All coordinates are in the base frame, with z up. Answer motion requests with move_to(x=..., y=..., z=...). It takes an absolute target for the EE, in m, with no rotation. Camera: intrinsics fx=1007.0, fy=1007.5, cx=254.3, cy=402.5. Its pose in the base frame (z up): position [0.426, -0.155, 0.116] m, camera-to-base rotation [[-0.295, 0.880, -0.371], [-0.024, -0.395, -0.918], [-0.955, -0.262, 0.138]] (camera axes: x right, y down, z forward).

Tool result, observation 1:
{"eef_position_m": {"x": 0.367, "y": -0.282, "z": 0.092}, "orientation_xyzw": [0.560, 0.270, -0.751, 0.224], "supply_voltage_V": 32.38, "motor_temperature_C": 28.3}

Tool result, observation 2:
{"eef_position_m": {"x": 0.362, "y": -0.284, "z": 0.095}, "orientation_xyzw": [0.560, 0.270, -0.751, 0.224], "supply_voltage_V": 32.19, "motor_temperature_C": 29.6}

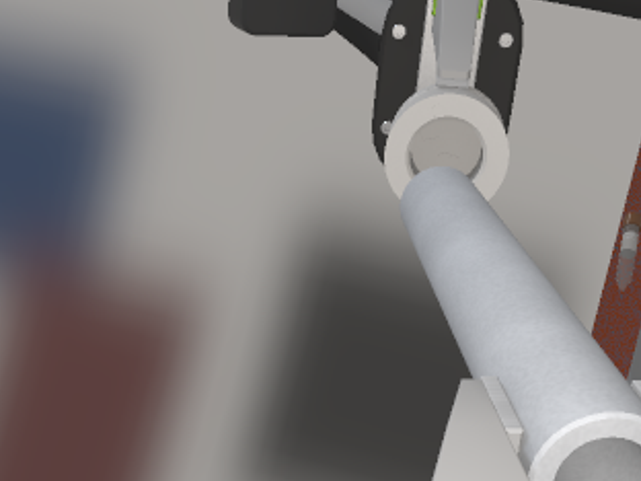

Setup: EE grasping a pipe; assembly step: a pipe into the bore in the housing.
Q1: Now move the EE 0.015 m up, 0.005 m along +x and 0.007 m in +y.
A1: move_to(x=0.367, y=-0.277, z=0.110)
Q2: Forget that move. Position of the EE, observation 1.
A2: {"x": 0.367, "y": -0.282, "z": 0.092}
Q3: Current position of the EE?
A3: {"x": 0.362, "y": -0.284, "z": 0.095}
